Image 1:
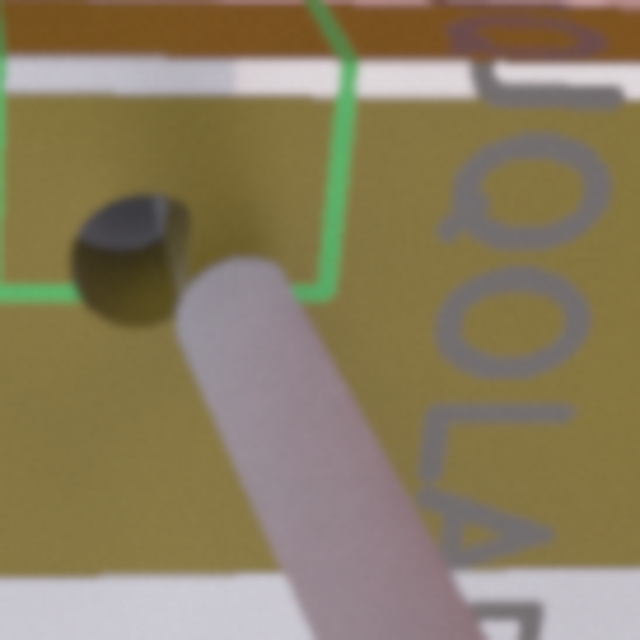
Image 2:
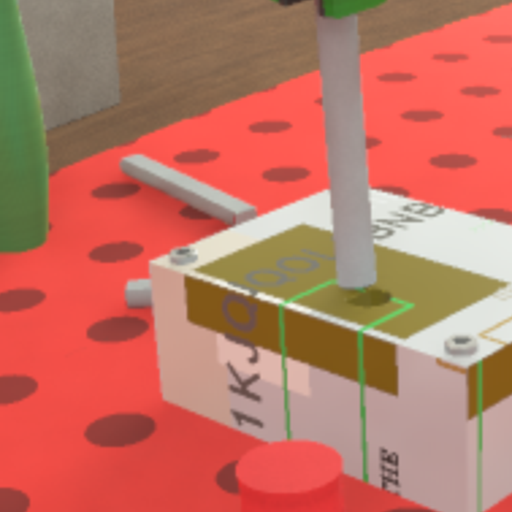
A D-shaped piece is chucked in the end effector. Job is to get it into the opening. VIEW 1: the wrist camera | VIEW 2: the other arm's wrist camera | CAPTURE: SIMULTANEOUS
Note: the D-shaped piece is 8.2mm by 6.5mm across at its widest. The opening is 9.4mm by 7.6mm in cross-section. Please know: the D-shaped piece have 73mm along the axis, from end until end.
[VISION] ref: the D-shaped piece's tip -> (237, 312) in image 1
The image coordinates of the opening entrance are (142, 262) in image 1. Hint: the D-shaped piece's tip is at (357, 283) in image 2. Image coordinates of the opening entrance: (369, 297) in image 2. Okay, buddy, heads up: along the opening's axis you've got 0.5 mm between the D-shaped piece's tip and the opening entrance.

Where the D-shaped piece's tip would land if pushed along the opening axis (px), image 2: (357, 285)

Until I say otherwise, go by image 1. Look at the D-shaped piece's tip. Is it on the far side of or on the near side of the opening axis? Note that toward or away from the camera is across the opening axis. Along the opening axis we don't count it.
Far side

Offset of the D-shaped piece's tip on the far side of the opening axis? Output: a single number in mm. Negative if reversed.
5.1
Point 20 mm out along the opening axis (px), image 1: (184, 426)
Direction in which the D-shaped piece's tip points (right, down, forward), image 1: [-0.21, -0.41, 0.89]

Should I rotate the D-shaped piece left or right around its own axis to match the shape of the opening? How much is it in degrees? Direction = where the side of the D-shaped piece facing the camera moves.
1 degree right

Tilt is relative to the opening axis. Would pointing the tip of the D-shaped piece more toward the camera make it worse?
Yes
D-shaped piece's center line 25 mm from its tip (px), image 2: (347, 167)
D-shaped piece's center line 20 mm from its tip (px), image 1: (328, 492)

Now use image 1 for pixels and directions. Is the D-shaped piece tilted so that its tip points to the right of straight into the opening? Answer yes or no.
no

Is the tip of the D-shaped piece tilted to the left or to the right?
The tip is tilted to the left.
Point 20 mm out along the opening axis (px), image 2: (366, 205)
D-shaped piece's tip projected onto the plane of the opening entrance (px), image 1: (236, 309)

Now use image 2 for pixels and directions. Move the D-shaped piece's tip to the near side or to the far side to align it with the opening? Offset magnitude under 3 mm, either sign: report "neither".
Near side

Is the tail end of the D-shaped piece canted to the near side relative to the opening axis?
No

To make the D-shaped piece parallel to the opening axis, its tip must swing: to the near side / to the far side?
Far side
